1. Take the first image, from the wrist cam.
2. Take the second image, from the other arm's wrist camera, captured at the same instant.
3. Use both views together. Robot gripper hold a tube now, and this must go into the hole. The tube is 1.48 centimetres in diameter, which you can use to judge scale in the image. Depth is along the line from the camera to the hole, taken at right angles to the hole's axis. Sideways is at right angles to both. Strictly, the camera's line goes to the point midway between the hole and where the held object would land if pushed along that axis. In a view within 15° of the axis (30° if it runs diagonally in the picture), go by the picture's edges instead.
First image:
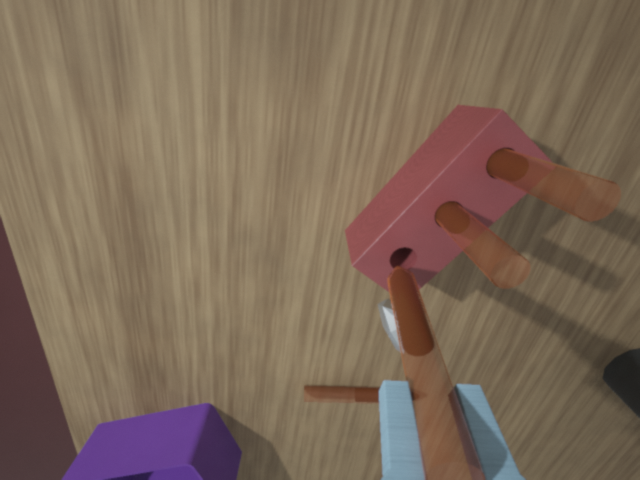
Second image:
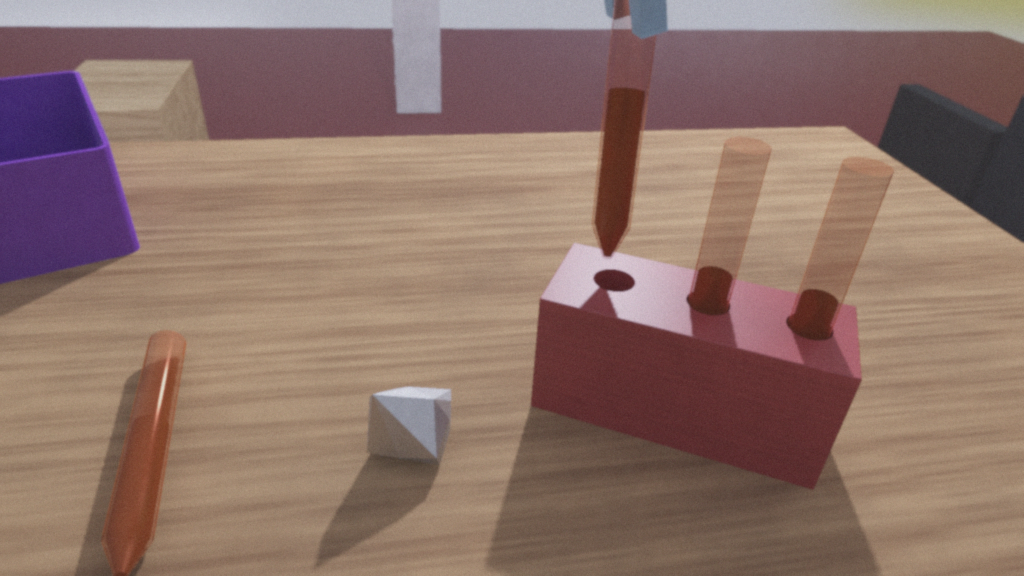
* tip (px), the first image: [398, 268]
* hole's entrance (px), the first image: [403, 259]
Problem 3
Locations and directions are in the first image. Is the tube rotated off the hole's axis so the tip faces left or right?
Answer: right
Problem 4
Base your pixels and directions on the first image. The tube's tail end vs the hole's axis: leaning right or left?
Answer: left
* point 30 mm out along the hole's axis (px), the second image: [624, 211]
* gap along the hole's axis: 7.9 mm
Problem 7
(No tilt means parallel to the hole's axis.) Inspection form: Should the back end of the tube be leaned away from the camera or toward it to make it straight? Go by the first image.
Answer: The back end should be leaned 4° away from the camera.
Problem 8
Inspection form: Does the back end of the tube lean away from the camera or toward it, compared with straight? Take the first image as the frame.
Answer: The back end leans 4° toward the camera.
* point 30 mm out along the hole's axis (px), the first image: [417, 287]
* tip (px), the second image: [607, 257]
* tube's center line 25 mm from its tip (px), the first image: [404, 292]
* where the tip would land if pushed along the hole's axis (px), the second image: [604, 274]
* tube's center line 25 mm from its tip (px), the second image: [614, 196]
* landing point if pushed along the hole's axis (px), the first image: [395, 262]
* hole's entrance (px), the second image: [614, 280]
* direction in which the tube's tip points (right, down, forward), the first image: [0.11, -0.41, 0.91]
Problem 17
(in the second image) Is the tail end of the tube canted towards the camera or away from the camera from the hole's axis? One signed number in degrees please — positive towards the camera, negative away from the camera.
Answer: -6
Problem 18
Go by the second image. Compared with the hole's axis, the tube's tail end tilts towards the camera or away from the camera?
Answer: away
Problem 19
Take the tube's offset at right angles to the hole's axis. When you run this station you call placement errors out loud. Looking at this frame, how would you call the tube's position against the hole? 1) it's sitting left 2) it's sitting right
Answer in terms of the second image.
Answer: 1
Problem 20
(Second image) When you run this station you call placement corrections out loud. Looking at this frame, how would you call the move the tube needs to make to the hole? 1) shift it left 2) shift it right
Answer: 2
